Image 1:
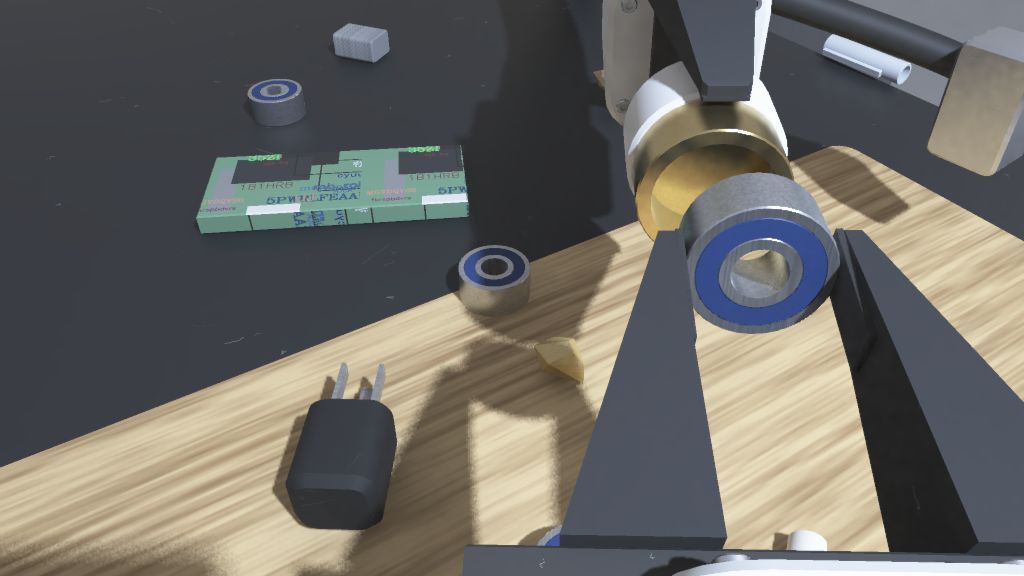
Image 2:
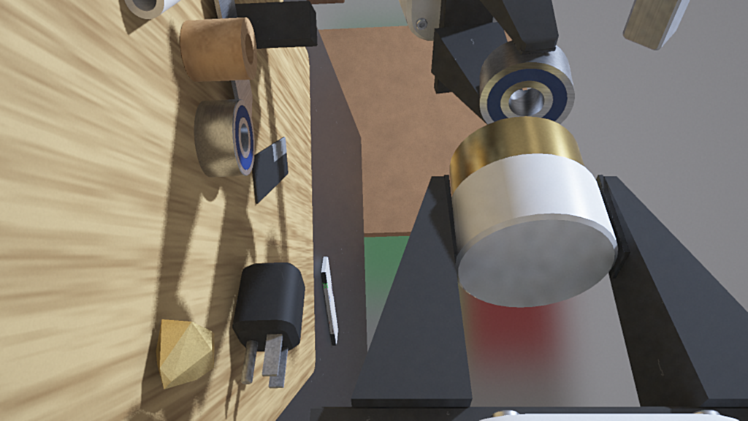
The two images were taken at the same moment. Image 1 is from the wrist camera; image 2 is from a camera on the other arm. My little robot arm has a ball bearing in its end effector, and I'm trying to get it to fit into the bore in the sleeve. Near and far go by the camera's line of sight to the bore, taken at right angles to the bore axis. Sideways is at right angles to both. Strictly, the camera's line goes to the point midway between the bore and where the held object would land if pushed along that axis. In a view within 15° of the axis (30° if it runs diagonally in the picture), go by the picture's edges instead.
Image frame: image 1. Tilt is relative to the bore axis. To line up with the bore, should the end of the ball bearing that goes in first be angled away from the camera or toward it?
toward
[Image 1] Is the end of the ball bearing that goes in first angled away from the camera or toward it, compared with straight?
away
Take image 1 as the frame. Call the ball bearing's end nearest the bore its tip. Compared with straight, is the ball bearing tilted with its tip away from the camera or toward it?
It's tilted with its tip away from the camera.
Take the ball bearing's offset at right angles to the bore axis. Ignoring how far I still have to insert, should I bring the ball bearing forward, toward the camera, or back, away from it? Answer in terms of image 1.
I should bring it back.
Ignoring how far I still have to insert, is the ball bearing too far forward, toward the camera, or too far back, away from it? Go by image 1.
It's too far forward.
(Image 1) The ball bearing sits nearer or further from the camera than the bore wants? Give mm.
Nearer, 6.1 mm.
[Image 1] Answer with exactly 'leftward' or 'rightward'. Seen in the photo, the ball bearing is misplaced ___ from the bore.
rightward
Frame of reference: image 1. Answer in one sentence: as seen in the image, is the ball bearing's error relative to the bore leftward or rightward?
Its error is rightward.
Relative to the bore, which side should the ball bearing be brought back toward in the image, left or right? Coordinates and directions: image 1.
Left
